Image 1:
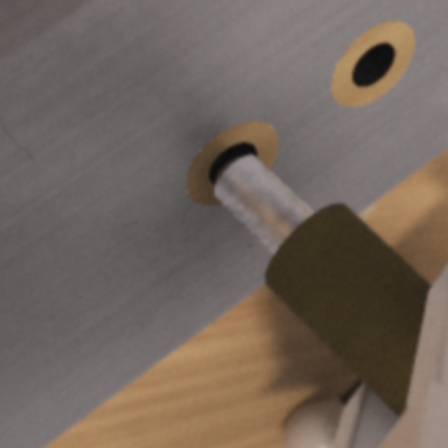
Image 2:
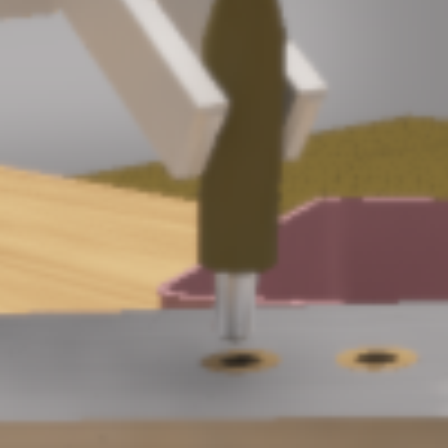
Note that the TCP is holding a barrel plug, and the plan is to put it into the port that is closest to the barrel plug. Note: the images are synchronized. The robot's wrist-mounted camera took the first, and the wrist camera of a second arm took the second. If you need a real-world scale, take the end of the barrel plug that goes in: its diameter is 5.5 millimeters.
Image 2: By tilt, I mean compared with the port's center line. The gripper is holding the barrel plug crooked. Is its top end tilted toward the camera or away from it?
toward
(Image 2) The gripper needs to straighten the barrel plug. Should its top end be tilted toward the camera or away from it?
away
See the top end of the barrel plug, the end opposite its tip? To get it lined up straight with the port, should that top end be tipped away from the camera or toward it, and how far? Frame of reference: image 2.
Away from the camera, 8.2 degrees.
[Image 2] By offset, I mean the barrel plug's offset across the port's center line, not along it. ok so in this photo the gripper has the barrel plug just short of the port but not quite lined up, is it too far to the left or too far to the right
too far to the left
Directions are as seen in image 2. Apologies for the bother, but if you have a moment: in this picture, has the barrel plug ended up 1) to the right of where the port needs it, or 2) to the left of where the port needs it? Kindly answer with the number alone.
2
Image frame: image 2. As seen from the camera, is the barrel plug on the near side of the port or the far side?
far
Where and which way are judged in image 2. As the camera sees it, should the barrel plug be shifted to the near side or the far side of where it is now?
the near side
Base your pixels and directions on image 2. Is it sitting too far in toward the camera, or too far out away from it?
Too far out away from it
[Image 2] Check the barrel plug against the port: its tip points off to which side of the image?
Left
